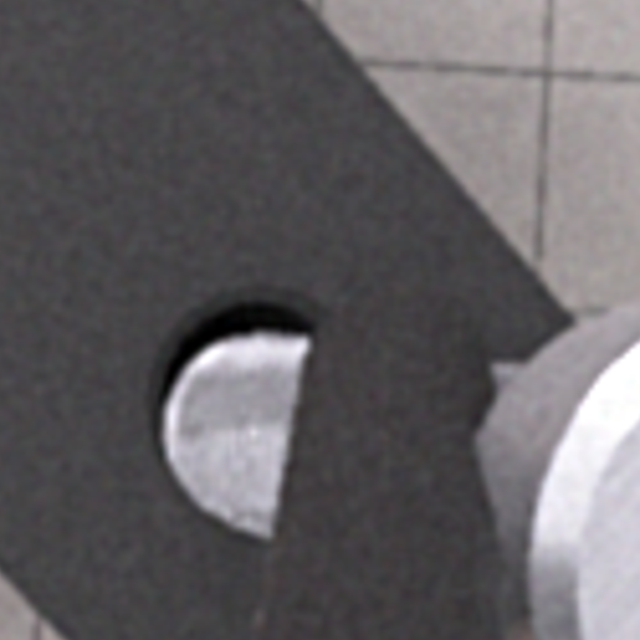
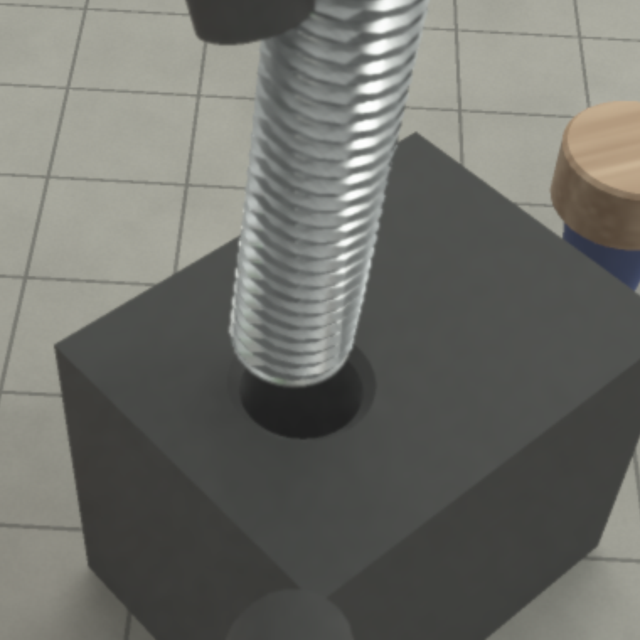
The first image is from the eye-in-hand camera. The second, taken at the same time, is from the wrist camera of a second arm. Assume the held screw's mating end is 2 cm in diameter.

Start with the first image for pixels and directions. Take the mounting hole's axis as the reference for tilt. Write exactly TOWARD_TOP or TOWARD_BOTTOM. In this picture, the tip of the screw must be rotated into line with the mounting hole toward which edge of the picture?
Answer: TOWARD_TOP
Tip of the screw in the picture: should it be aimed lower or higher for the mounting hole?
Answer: higher
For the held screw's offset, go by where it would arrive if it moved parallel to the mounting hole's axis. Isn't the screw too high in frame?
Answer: No
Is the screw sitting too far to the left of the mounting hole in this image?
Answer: Yes
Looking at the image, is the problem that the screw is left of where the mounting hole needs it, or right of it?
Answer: It's left of it.
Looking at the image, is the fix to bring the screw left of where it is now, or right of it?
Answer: The fix is to bring it right.
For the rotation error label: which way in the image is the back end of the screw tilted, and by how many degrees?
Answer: Right, 4°
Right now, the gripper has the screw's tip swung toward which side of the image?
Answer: Left
